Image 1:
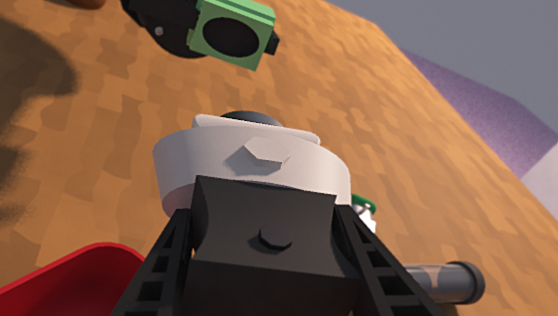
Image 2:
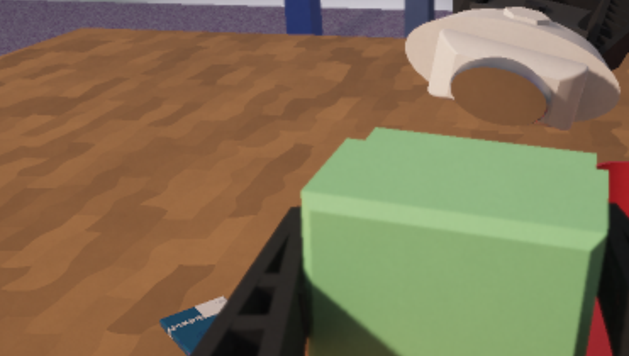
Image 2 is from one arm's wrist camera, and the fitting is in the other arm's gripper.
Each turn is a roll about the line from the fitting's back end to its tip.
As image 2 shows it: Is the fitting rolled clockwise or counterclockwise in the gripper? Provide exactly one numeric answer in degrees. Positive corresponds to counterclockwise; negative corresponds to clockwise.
13
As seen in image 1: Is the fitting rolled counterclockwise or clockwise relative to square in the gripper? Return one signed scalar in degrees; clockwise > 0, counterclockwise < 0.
13
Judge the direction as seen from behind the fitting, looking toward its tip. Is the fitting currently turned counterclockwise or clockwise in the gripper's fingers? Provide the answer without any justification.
Clockwise
